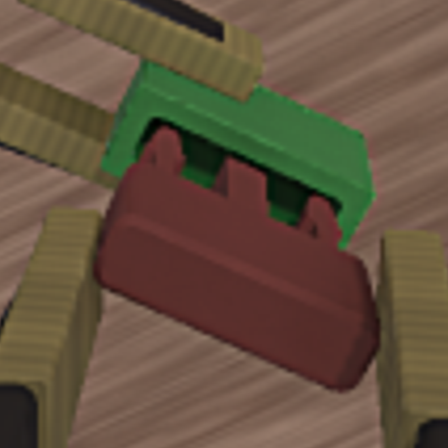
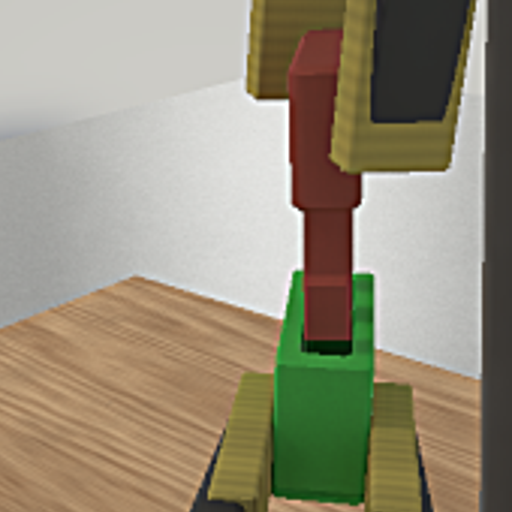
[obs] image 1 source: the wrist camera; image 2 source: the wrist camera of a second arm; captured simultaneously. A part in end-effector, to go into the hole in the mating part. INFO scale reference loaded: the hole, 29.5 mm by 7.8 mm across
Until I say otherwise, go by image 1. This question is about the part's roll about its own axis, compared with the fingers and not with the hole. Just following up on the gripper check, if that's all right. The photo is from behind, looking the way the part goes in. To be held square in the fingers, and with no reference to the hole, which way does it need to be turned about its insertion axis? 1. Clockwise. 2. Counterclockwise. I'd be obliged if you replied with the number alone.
2
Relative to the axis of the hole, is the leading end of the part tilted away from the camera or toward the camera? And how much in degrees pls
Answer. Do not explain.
3° away
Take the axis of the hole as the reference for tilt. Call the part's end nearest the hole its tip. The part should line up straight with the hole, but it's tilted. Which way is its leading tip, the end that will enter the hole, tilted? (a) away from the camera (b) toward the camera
a
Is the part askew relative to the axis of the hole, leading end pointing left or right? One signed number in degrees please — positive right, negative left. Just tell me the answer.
-1
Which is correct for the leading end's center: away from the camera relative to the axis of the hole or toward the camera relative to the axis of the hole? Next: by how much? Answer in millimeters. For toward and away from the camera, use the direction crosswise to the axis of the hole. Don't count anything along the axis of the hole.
0 mm
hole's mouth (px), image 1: [236, 181]
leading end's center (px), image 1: [235, 184]
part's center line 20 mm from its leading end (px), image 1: [236, 238]
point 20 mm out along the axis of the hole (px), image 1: [233, 241]
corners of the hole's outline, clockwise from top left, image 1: [152, 112], [345, 202], [319, 247], [128, 159]
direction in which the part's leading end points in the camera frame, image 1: [0.09, -0.29, 0.95]
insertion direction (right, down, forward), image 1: [0.11, -0.33, 0.94]
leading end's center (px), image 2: [330, 304]
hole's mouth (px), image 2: [329, 312]
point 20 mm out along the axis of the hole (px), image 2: [336, 193]
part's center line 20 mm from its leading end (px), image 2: [329, 183]
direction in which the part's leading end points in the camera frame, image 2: [0.06, 0.92, 0.39]
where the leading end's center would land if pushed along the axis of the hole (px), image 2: [329, 313]
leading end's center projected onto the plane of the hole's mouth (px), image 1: [235, 180]
